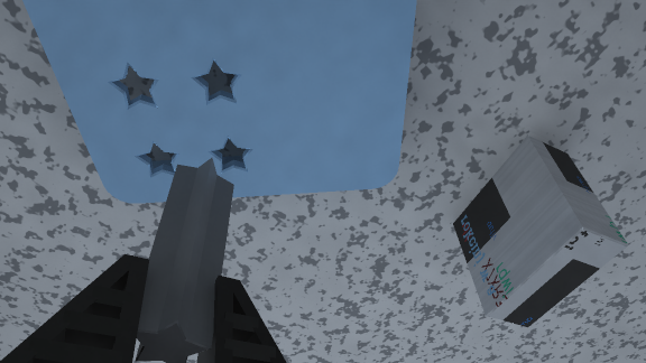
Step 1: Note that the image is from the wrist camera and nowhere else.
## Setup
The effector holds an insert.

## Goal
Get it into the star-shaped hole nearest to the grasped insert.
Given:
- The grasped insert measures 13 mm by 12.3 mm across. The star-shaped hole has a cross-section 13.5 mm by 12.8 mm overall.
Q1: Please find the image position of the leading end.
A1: [203, 181]
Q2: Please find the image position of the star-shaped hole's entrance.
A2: [217, 84]
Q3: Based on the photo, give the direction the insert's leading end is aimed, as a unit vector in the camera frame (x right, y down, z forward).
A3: [-0.05, -0.71, 0.71]
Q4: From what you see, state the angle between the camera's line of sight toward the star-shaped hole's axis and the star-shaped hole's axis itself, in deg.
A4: 27
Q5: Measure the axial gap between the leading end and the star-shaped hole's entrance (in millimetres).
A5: 59.3
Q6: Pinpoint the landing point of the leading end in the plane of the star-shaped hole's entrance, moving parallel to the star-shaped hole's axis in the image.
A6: [220, 63]
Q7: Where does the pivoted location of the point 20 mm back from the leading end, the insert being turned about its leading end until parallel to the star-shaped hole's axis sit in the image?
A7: [195, 241]
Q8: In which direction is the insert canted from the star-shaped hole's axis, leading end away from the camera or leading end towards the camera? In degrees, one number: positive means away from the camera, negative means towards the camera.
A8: 4
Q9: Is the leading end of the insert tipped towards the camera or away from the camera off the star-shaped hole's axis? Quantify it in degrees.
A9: 4 degrees away
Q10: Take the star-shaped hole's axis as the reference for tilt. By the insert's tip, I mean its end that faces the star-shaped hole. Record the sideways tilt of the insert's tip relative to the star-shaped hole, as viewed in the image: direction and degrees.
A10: Right, 2°
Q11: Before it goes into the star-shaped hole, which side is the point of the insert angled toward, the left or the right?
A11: It's angled toward the right.
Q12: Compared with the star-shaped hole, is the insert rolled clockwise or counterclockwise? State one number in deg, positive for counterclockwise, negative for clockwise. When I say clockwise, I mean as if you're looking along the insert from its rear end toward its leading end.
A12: -27
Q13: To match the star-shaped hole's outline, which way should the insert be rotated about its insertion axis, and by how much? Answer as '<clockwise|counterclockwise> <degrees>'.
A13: counterclockwise 27
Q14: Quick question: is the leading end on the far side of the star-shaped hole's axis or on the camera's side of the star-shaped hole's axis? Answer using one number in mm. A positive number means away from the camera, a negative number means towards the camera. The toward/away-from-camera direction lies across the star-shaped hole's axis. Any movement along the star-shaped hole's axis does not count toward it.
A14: -6.7
